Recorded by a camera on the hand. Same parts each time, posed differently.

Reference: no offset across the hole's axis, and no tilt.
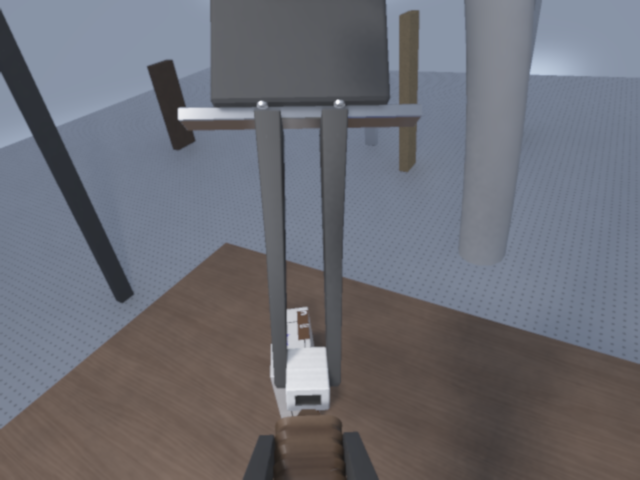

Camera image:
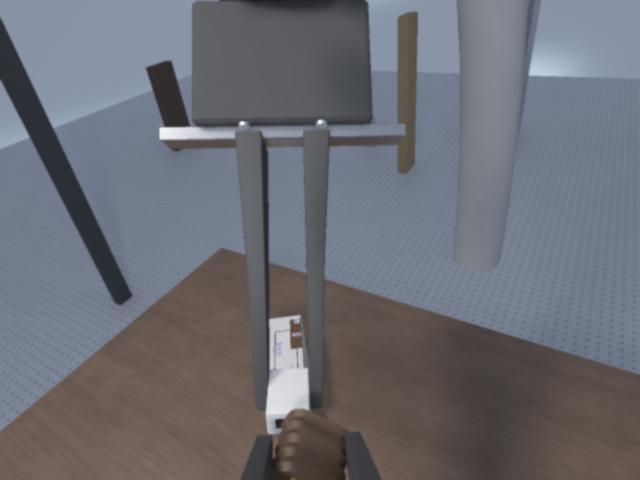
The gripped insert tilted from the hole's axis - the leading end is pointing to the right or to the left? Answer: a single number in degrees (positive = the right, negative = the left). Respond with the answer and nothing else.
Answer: 10.3

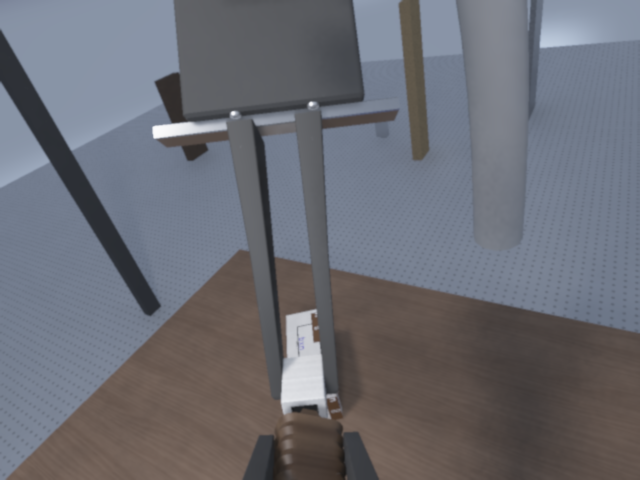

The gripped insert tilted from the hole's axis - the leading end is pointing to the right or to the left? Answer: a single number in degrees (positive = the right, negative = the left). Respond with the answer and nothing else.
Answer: 0.5

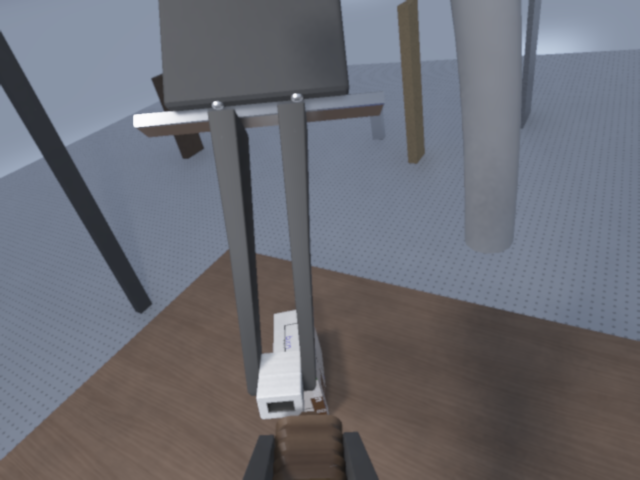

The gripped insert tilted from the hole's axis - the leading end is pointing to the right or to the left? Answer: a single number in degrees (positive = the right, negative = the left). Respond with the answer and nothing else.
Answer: 0.7
